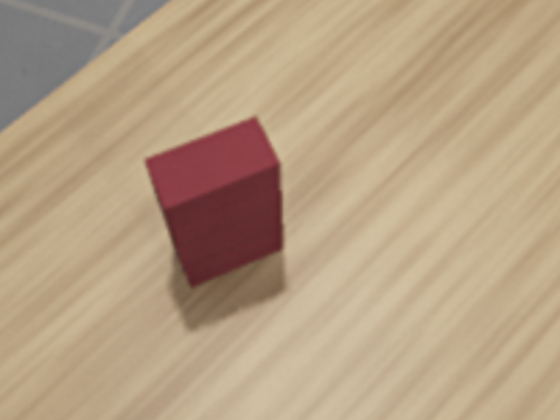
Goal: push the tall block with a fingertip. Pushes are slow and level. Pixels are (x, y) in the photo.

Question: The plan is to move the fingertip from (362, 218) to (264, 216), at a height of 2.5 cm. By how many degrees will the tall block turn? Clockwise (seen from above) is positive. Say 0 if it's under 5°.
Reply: 0

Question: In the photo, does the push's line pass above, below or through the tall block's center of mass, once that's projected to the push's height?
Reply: Through it

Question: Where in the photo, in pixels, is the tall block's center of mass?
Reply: (221, 208)

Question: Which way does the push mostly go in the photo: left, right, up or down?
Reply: left
